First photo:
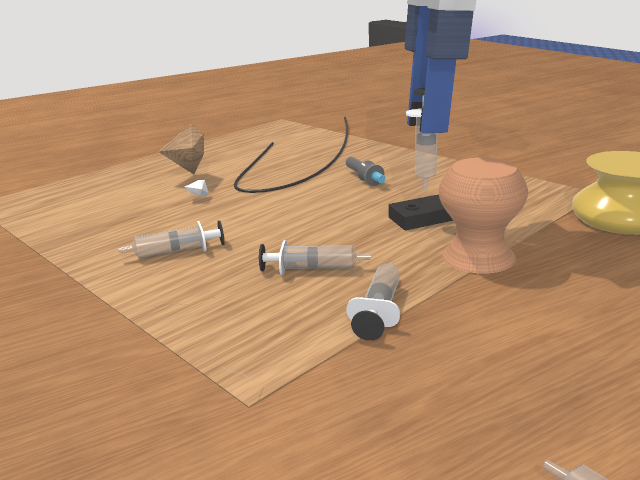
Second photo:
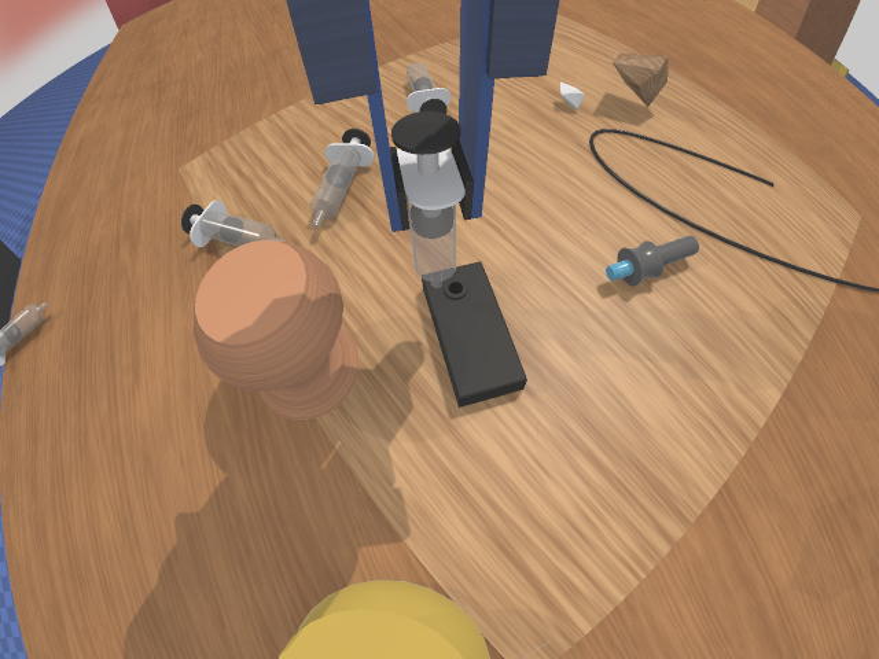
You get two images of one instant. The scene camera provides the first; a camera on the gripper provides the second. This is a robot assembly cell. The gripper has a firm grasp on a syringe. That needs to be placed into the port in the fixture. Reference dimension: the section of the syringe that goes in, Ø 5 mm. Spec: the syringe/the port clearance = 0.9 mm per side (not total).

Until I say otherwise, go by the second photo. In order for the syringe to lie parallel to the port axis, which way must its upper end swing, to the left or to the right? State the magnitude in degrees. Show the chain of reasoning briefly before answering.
Bottom at [436, 284]
50 mm back along its center line: [430, 197]
If it were straight, that would be at [430, 197]
The difference has a component of 0.0 px to the right
At about 3.12 px/mm, that's 0.0 / 3.12 = 0.0 mm
Its upper end leans asin(0.0 / 50) = 0° that way
=> 0°
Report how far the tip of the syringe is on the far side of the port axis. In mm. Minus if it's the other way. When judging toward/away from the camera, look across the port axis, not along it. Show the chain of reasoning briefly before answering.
The second photo: bottom at [436, 284], port at [455, 287]
The first photo: bottom at [425, 189], port at [411, 206]
Let g be the gap along the axis, d the offset away from the second photo's camera, and s the offset to the right in the second photo
s ≈ -8.1 mm
In the second photo it looks 1.5 mm out along the axis: 0.55 g + 0.83 d + 0.03 s = 1.5
In the first photo it looks 12.7 mm out along the axis: 0.93 g - 0.09 d + 0.37 s = 12.7
Solving: g = 16.1 mm, d = -8.5 mm
=> -8.5
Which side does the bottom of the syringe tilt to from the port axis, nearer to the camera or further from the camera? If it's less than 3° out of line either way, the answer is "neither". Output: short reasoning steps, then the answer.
Bottom at [436, 284]
50 mm back along its center line: [430, 197]
If it were straight, that would be at [430, 197]
The difference has a component of 0.0 px further from the camera
At about 2.15 px/mm, that's 0.0 / 2.15 = 0.0 mm
Its upper end leans asin(0.0 / 50) = 0° that way
=> neither
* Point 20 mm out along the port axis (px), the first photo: [412, 182]
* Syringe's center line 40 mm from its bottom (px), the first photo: [426, 139]
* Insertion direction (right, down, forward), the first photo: [0.05, 0.90, 0.43]
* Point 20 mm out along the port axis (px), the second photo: [455, 261]
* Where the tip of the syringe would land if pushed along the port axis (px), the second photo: [438, 304]
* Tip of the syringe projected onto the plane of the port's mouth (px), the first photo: [424, 208]
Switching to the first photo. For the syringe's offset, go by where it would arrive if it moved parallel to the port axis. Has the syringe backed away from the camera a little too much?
No
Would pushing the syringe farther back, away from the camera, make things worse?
No
